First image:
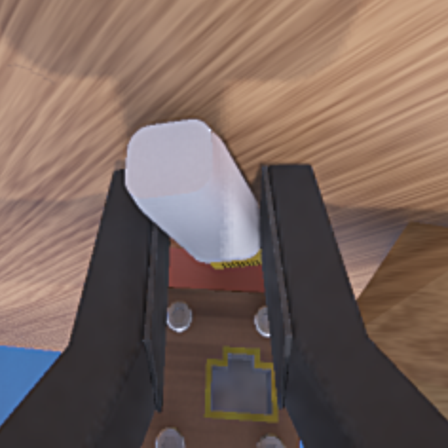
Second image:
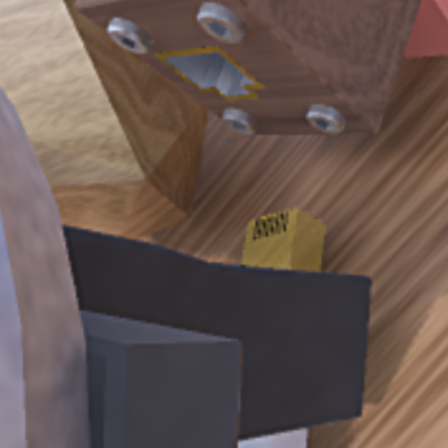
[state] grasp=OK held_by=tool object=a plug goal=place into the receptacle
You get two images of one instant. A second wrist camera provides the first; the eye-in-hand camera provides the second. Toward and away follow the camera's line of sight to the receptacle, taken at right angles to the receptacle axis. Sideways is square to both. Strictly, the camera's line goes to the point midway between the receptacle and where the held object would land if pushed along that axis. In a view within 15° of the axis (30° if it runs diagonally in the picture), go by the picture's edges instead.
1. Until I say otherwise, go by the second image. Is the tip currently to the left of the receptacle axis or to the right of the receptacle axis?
Right

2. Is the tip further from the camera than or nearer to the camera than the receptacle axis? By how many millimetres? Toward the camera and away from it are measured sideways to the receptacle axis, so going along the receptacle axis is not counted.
13.4 mm further

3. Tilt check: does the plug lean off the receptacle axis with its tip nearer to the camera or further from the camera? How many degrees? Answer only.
11° further

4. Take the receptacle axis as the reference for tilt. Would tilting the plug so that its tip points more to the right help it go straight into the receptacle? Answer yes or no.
yes

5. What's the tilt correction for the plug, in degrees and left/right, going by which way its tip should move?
9° right
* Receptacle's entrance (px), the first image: (241, 389)
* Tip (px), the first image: (242, 249)
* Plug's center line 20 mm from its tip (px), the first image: (218, 219)
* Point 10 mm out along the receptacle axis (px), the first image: (242, 387)
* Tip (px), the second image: (286, 222)
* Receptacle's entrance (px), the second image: (209, 70)
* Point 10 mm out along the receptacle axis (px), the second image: (185, 132)
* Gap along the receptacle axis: 13.0 mm
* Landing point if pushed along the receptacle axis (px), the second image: (310, 153)
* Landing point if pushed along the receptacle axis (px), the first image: (240, 263)

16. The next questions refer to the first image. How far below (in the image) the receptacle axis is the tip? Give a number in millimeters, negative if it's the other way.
-22.5

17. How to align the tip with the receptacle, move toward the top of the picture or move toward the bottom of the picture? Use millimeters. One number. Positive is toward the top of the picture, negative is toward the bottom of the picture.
-22.5
